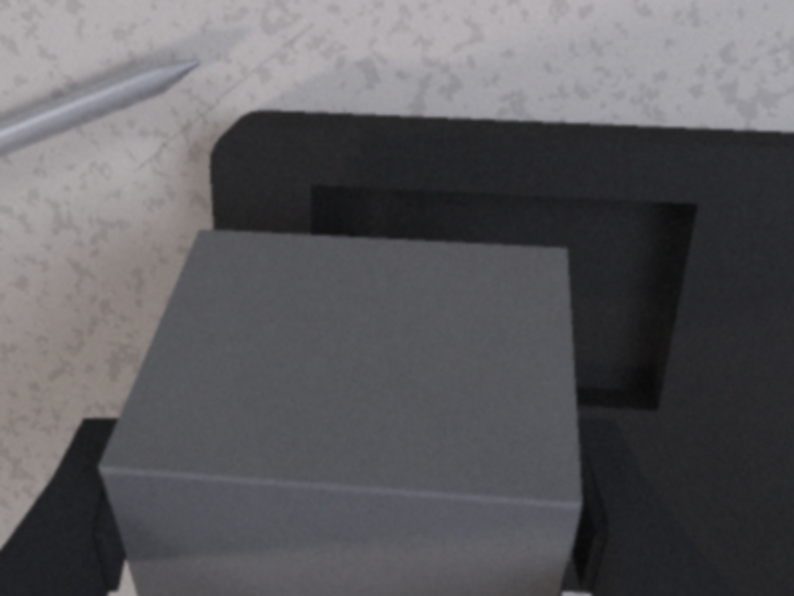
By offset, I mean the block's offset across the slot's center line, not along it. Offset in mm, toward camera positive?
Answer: 0.9 mm

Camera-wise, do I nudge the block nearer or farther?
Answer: farther

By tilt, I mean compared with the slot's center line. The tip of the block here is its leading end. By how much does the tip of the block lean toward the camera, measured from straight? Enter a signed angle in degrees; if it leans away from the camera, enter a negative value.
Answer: 15°

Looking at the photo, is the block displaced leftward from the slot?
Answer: Yes

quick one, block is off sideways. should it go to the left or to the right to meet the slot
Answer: to the right
